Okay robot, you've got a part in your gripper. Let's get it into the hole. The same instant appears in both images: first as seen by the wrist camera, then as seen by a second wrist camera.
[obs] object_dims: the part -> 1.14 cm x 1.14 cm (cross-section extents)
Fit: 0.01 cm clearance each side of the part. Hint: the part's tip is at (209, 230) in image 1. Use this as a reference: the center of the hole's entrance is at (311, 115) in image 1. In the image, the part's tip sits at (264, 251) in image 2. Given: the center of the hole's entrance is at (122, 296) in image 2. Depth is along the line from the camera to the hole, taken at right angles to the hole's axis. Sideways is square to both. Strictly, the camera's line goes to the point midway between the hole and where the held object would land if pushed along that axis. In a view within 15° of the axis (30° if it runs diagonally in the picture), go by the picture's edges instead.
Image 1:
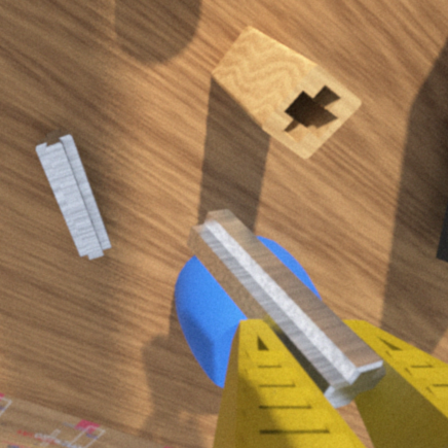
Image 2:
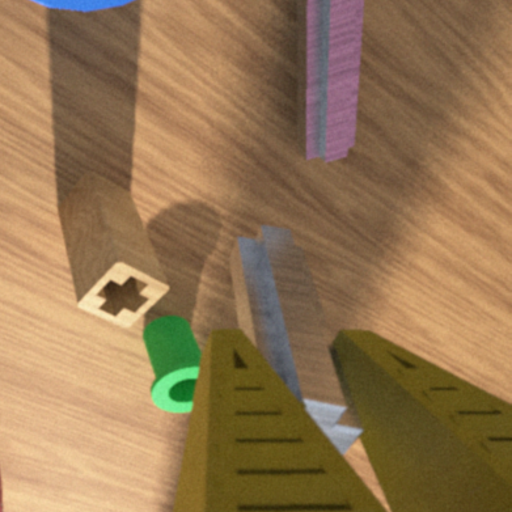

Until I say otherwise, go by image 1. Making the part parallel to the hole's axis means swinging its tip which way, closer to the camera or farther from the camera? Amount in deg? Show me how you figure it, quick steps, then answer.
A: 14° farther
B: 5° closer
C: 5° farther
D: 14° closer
Tip at (209, 230)
30 mm back along its center line: (297, 326)
If it were straight, that would be at (257, 325)
The difference has a component of 27.3 px farther from the camera
At about 3.86 px/mm, that's 27.3 / 3.86 = 7.1 mm
Its rear end leans asin(7.1 / 30) = 14° that way, so its tip points closer to the camera
So: A
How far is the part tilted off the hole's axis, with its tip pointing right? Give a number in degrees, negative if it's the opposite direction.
-9
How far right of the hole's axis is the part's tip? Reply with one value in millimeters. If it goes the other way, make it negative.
-30.3
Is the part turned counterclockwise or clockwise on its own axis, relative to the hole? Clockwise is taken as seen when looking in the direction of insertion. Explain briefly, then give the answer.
Across its tip, its midline runs from (204, 248) to (215, 211)
Matched to the hole, that would run from (195, 247) to (224, 212)
So it's rolled about 29° counterclockwise
So: counterclockwise
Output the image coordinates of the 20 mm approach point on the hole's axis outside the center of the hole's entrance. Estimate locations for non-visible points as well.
(360, 153)
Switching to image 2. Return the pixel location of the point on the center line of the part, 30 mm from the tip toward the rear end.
(290, 361)
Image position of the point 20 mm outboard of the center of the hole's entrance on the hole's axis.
(143, 363)
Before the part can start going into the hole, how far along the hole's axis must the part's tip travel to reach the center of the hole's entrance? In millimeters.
11.7 mm
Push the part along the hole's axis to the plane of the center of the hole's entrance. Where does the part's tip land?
(241, 216)
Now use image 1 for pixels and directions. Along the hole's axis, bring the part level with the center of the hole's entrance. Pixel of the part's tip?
(196, 204)
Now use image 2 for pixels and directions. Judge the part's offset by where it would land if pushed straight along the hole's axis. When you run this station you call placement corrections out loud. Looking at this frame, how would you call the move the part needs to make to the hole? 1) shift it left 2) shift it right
1
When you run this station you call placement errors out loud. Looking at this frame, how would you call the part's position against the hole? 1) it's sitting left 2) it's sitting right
2
